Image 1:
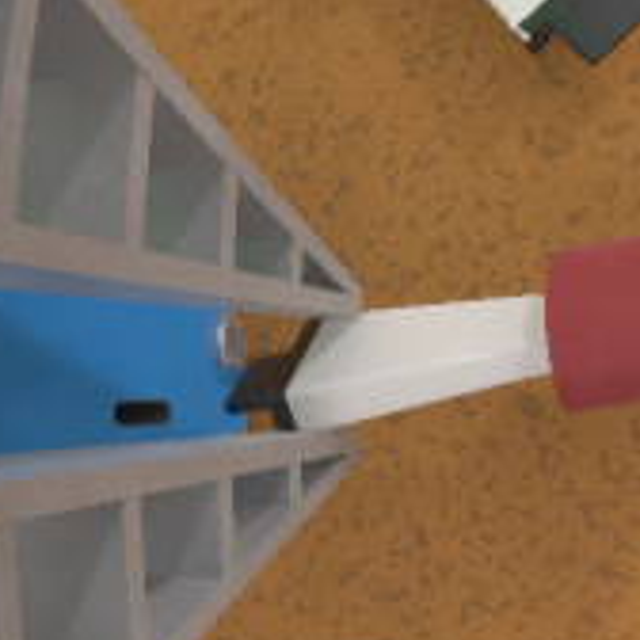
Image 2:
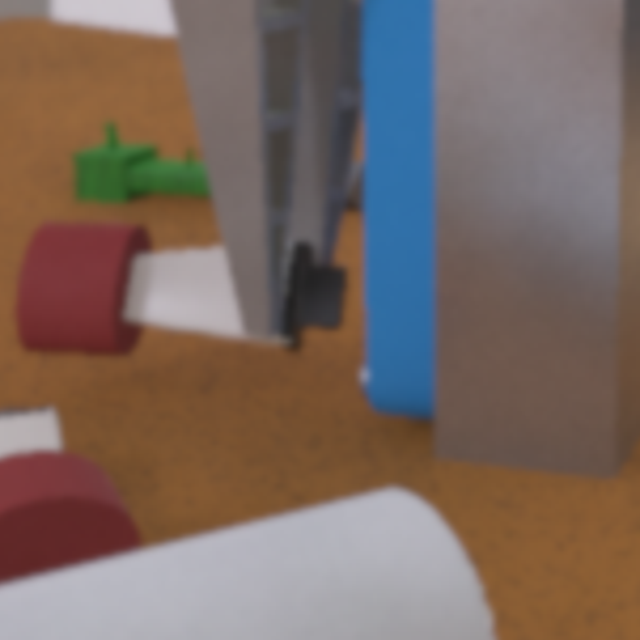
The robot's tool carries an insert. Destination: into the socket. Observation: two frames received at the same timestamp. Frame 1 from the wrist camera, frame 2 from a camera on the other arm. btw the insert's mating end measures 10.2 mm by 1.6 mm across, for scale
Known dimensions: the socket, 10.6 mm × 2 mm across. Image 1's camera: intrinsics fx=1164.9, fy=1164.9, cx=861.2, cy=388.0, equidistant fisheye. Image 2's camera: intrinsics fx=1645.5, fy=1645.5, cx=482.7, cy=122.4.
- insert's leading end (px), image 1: (240, 386)
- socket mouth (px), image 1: (143, 412)
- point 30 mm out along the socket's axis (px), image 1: (416, 390)
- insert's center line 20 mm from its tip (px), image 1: (418, 354)
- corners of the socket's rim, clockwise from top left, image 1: (115, 403), (168, 401), (170, 421), (116, 424)
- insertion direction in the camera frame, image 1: [-1.00, 0.07, -0.05]
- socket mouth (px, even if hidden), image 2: (396, 254)
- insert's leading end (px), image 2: (343, 298)
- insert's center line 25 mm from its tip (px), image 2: (192, 292)
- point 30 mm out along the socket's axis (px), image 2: (219, 240)
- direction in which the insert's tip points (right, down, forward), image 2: [0.98, 0.01, -0.22]
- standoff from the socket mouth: 7.9 mm
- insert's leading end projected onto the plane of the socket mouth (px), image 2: (391, 302)
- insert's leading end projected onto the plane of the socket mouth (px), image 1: (176, 392)
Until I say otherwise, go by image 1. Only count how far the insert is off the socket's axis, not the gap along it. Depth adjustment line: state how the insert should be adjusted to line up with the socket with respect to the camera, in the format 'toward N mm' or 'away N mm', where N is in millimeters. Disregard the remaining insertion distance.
toward 7.1 mm
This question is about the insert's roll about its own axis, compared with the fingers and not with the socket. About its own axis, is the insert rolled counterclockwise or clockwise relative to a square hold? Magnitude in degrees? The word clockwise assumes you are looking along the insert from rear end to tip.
30° counterclockwise
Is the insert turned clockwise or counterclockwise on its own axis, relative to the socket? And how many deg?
30° counterclockwise
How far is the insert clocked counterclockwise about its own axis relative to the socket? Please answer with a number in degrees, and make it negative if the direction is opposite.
30
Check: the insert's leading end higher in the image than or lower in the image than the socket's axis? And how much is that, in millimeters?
1.8 mm higher
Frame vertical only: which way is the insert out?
Toward the top
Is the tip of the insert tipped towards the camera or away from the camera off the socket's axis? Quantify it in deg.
2° towards
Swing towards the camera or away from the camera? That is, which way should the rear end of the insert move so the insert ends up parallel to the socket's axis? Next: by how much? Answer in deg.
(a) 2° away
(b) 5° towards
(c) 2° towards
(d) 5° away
c
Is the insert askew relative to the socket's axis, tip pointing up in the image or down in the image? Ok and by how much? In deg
5° down
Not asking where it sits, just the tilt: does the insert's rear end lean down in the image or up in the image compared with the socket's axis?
up
